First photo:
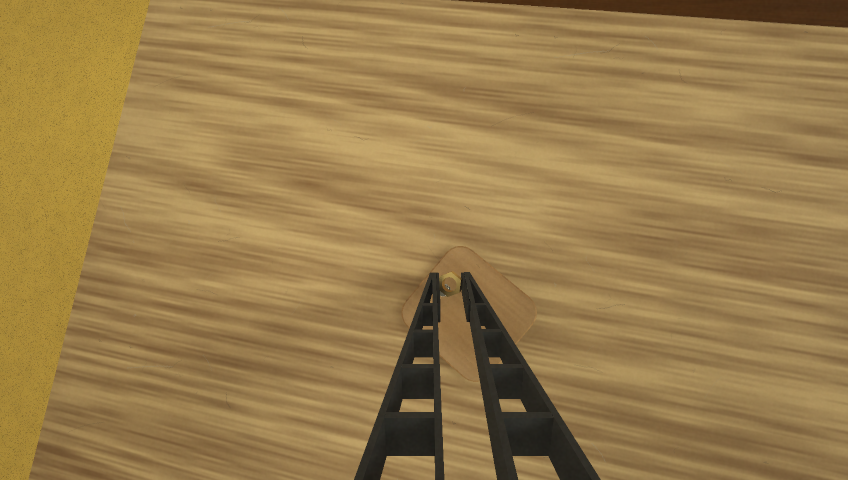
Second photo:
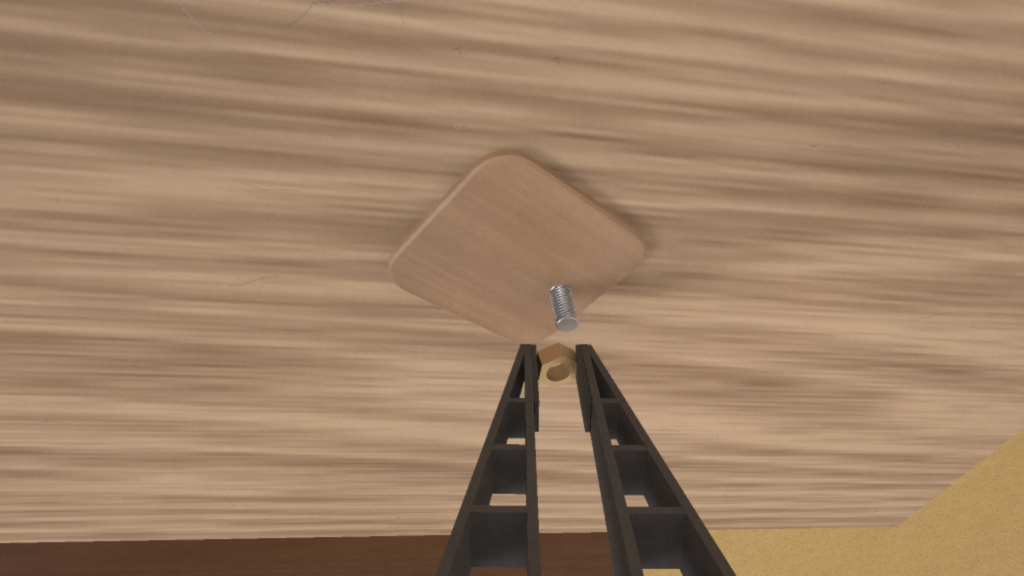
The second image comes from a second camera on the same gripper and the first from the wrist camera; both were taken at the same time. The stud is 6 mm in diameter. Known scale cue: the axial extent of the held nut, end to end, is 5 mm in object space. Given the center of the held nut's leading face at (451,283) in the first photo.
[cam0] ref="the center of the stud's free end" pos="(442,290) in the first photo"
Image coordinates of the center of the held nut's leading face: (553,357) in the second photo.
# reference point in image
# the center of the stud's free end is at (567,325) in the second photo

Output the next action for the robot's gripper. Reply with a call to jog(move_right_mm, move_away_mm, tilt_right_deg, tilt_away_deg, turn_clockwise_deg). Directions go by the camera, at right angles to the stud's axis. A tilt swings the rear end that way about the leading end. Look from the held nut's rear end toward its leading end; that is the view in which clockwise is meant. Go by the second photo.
jog(5.0, -2.6, -8, 6, 0)
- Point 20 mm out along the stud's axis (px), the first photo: (438,291)
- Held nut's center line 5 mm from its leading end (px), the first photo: (449,284)
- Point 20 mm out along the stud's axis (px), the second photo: (580,388)
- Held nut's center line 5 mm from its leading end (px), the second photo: (558,371)
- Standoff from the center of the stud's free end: 0.76 cm
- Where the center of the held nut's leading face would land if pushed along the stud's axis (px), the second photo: (549,335)
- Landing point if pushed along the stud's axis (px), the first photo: (452,283)
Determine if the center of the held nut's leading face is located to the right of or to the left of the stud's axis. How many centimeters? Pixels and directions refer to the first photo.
Right, 0.45 cm
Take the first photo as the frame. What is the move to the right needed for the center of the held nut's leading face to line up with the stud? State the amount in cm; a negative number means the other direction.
-0.45
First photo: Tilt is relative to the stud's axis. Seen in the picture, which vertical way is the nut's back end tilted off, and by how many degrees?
Down, 7°
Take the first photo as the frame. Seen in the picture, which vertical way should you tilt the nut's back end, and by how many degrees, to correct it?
Up, 7°
